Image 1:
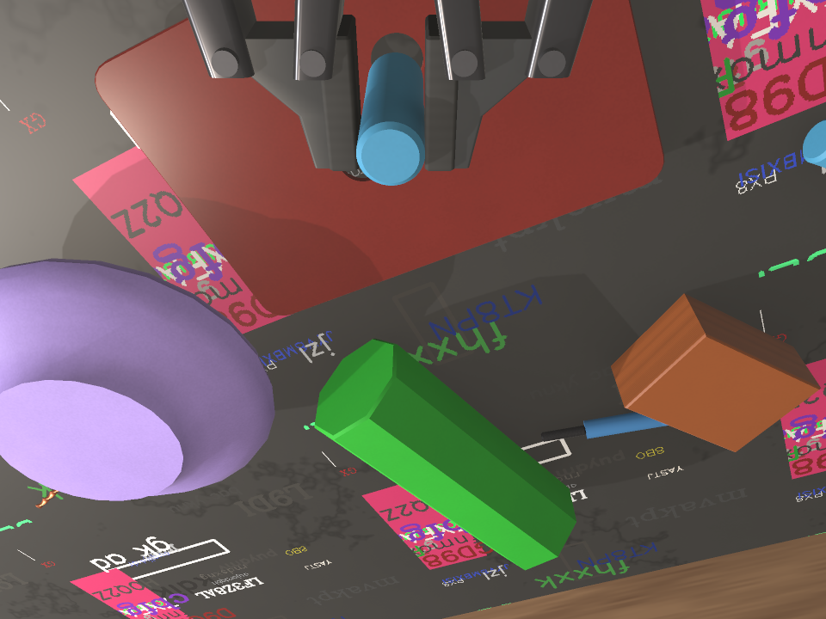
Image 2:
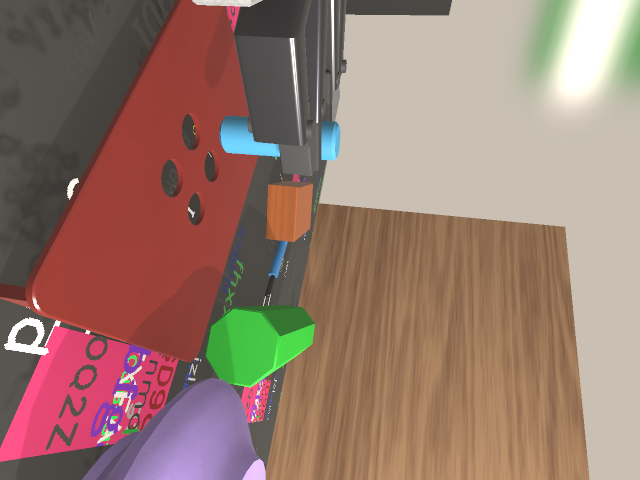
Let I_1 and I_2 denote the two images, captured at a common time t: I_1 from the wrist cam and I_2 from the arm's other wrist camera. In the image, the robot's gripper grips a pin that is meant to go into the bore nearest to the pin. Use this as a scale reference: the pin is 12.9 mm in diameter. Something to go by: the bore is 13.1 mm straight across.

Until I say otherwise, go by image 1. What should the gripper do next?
It's lined up and straight, so slide it straight in.
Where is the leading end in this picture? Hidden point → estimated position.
(395, 79)
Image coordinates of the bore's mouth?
(397, 60)
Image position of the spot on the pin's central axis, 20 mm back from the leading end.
(393, 113)
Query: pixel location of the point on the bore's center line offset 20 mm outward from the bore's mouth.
(395, 89)
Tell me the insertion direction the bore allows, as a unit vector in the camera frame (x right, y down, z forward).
[0.00, -0.63, 0.77]
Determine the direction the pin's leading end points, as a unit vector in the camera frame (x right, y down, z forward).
[0.00, -0.63, 0.77]
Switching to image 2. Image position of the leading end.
(225, 134)
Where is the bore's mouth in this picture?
(191, 132)
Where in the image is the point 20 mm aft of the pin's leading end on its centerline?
(279, 137)
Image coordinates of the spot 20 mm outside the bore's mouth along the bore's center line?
(243, 135)
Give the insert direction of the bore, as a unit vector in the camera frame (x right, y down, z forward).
[-0.98, -0.11, 0.17]
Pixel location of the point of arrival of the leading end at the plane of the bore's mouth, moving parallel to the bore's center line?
(191, 132)
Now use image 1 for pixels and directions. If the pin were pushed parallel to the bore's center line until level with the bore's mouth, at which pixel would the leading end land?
(397, 60)
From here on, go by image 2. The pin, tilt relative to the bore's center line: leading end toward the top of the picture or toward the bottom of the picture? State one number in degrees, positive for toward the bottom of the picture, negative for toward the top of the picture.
0.1
